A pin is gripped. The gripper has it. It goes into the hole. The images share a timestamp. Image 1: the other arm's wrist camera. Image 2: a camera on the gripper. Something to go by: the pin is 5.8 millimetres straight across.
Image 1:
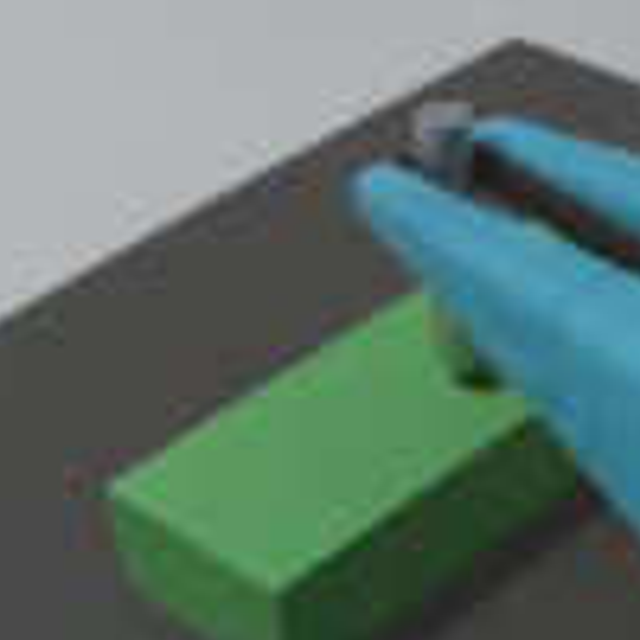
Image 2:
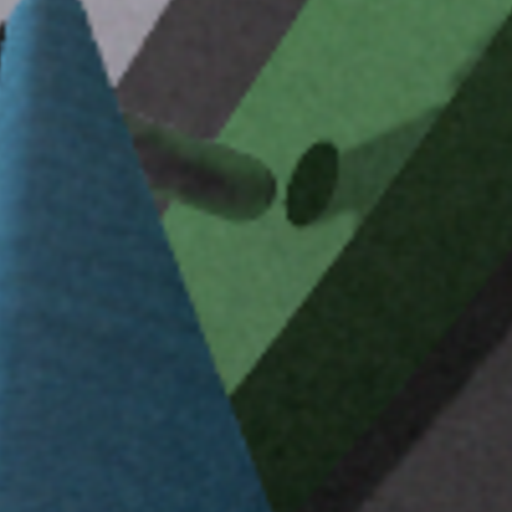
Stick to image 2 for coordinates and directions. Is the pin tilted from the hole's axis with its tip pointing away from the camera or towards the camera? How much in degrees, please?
0°
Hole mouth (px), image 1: (486, 372)
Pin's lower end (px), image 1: (462, 367)
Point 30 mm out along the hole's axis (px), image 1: (471, 145)
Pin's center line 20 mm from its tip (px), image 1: (451, 217)
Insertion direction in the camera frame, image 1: [0.04, 0.71, 0.70]
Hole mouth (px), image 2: (311, 183)
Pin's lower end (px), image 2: (269, 198)
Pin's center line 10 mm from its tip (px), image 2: (168, 162)
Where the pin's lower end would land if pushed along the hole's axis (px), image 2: (290, 205)
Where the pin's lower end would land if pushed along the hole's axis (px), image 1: (463, 382)
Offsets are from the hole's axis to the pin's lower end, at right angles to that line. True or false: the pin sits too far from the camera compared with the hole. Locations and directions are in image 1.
False
